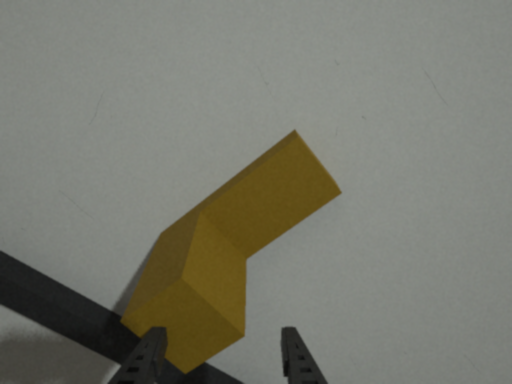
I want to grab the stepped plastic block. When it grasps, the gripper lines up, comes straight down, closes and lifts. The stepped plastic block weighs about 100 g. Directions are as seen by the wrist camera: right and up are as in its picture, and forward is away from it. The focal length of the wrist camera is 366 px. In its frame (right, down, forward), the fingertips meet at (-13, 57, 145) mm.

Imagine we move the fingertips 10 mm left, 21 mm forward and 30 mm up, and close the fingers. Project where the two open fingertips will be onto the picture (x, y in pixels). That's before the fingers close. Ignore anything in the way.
(157, 251) and (256, 251)

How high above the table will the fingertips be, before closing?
38 mm

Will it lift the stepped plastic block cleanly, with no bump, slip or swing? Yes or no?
No

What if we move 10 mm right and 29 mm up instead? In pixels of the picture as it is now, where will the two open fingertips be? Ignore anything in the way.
(193, 261) and (306, 261)

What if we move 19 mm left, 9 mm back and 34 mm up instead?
(111, 253) and (232, 253)

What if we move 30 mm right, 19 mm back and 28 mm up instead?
(242, 275) and (372, 275)

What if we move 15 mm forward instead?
(175, 321) and (278, 321)

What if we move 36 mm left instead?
(76, 335) and (190, 335)

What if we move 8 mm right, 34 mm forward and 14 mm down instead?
(201, 336) and (292, 336)
